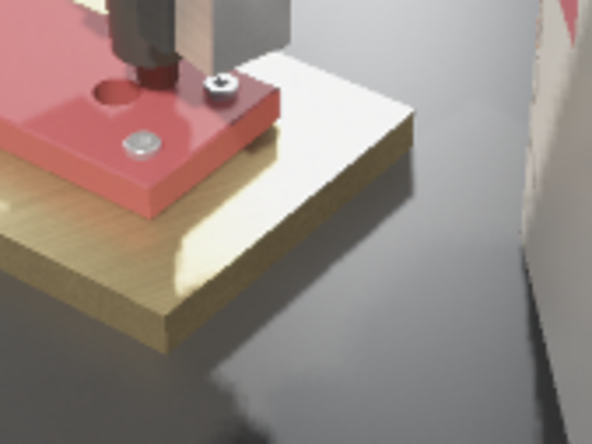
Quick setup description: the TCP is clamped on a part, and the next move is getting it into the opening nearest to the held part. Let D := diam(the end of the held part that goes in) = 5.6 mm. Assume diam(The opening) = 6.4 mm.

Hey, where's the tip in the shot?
(158, 79)
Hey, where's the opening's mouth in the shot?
(116, 91)
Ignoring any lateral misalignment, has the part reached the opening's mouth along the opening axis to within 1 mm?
Yes
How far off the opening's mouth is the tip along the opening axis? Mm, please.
1 mm
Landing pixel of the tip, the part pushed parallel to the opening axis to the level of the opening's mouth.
(158, 82)
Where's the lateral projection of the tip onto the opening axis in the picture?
(116, 88)
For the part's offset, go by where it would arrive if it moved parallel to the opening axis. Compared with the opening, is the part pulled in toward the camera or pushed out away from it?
Pushed out
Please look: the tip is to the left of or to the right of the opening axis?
Right
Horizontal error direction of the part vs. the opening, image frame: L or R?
R
